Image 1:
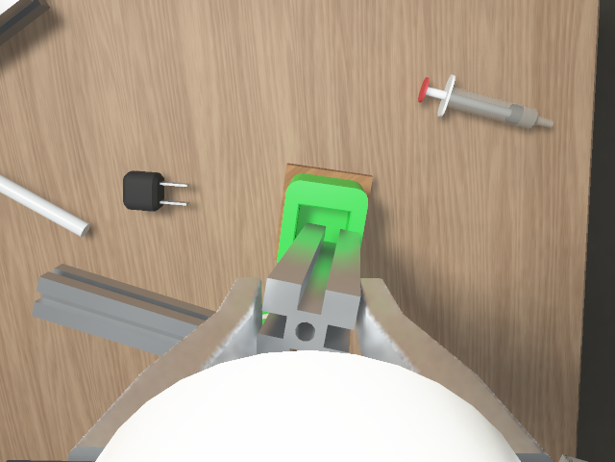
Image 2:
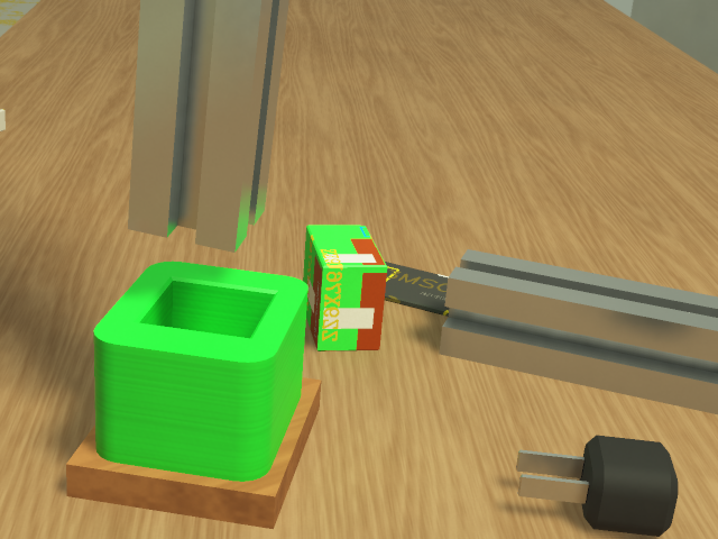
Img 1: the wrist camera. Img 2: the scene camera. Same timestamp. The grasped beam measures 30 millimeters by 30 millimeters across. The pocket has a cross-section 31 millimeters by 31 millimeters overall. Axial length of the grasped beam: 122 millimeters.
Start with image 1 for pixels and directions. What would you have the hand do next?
Tilt the grasped beam's back end 4° right and 4° toward the bottom of the picture, pivoting on its tip. Shift the grasped beam 0.0043 m left and 0.0057 m toward the top of the picture. Then guide it straight in.
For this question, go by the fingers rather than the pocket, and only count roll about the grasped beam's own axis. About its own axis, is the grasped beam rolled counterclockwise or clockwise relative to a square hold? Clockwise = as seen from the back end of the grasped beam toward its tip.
Clockwise
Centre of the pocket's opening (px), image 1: (321, 233)
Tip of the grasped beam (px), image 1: (328, 253)
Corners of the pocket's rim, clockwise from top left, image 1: (299, 205), (350, 212), (342, 261), (292, 254)
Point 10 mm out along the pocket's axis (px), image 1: (321, 237)
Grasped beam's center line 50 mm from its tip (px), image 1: (321, 275)
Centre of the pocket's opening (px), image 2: (209, 305)
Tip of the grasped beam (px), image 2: (198, 219)
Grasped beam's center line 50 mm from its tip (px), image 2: (214, 44)
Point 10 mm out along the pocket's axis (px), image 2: (210, 273)
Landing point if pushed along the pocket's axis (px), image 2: (196, 296)
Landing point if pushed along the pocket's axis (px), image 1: (328, 242)
